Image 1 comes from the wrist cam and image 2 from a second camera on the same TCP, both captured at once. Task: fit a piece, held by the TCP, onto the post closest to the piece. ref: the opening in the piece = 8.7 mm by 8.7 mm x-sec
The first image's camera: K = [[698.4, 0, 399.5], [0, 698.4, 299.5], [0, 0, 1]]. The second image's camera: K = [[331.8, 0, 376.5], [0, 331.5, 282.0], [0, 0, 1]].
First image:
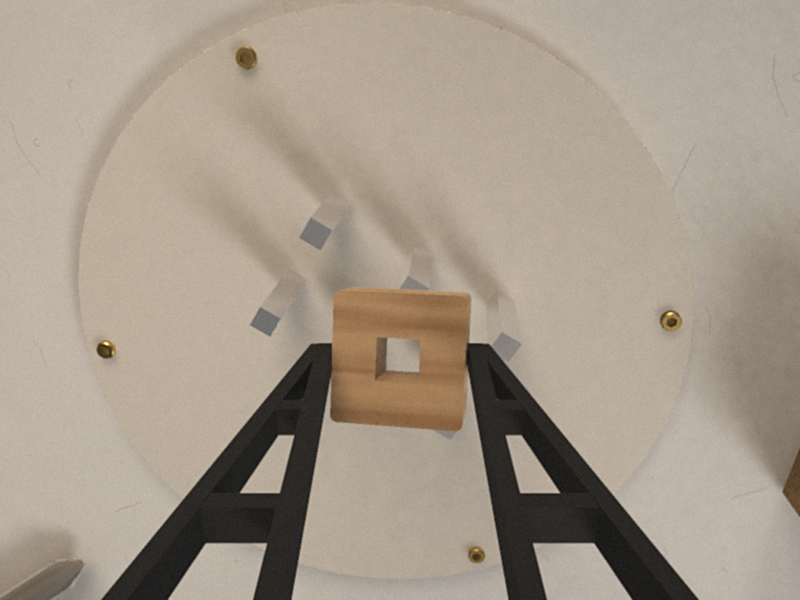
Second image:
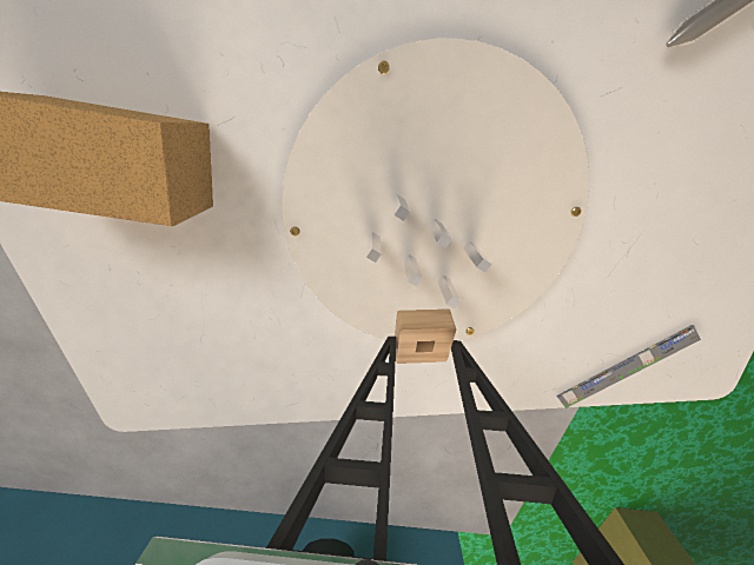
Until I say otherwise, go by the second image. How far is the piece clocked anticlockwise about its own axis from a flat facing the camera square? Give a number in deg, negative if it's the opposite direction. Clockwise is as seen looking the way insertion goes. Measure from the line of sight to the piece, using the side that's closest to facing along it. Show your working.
Across its leading end, its midline runs from [395, 327] to [445, 326]
Square to the camera, that would run from [395, 332] to [446, 321]
So it's rolled about 15° clockwise
Answer: -15
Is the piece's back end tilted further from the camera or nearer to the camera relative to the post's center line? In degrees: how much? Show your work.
If it were straight, the piece would be seen about 34° from end-on
It's seen about 51° from end-on
Its back end leans 51 - 34 = 17° further from the camera, so its leading end points nearer to the camera
Answer: 17° further
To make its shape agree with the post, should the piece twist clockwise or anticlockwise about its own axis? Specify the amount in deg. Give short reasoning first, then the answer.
Across its leading end, its midline runs from [395, 327] to [445, 326]
Matched to the post, that would run from [399, 318] to [440, 334]
So it's rolled about 31° anticlockwise
Answer: 31° clockwise
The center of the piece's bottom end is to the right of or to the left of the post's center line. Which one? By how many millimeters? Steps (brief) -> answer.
Leading end at [420, 327], post at [415, 280]
Gap along the axis ≈ 49.0 mm
Pushed straight on, it lands at [411, 285]
Its miss has a component of 5.4 px to the left
Scale that way ≈ 1.55 px/mm
Offset = 5.4 / 1.55 = 3.5 mm
Answer: 3.5 mm left
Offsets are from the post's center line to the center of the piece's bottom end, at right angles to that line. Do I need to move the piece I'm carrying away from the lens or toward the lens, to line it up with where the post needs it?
I need to move it toward the lens.
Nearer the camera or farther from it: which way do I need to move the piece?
Nearer the camera.
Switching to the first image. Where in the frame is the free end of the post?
[412, 291]
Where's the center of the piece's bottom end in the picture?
[406, 351]
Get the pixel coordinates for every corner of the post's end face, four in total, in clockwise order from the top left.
[407, 275], [428, 288], [416, 307], [395, 295]
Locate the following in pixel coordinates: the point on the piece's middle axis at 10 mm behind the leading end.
[399, 358]
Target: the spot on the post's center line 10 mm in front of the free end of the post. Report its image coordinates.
[409, 304]
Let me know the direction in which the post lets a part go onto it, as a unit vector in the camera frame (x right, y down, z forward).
[0.09, -0.35, 0.93]
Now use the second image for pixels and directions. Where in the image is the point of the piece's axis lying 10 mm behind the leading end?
[424, 342]
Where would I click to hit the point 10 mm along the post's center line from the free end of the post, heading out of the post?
[417, 286]
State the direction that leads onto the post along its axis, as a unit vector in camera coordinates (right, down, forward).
[-0.01, -0.42, 0.91]
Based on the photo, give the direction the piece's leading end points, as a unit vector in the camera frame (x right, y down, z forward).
[-0.07, -0.66, 0.74]
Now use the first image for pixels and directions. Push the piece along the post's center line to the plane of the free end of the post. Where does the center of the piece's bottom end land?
[420, 277]
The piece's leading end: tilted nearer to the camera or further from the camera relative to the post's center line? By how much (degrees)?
16° further
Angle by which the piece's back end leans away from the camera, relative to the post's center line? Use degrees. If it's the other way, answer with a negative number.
-16
